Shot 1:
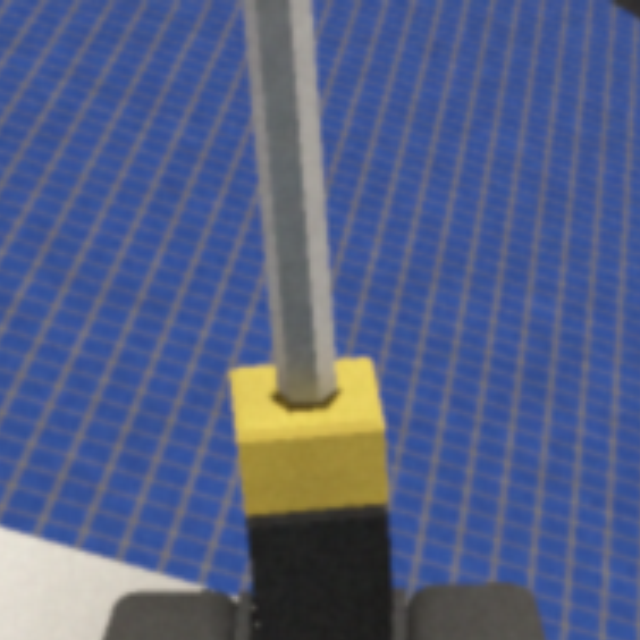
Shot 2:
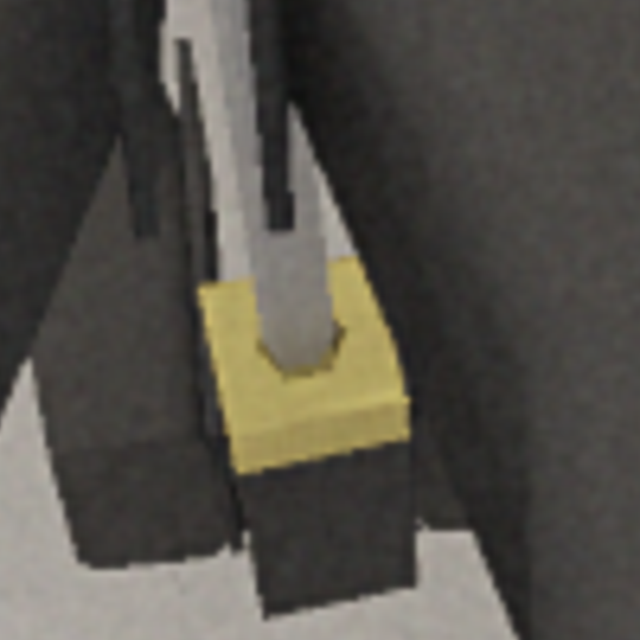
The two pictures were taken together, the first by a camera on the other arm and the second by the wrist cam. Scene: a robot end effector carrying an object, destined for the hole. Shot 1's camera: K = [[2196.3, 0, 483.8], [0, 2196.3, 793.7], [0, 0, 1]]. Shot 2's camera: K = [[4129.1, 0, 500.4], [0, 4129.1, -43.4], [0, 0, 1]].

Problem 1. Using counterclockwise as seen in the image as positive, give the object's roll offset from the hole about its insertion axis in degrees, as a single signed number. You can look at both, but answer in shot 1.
-10

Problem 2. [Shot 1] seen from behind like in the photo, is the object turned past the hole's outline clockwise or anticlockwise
clockwise

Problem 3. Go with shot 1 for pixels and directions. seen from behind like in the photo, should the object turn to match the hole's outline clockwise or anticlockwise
anticlockwise
